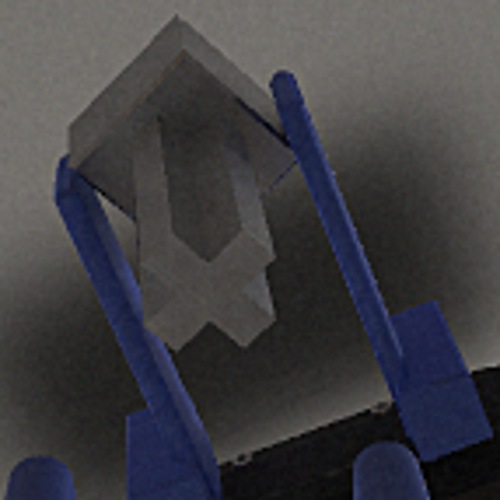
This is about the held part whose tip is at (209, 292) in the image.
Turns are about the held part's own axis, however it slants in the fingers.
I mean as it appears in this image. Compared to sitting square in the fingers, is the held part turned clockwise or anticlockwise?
anticlockwise
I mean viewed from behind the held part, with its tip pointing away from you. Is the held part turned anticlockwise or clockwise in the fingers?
clockwise
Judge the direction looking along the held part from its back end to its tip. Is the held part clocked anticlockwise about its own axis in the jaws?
no
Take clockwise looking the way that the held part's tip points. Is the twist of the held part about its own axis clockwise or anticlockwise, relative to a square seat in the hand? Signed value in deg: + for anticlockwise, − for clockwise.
-25
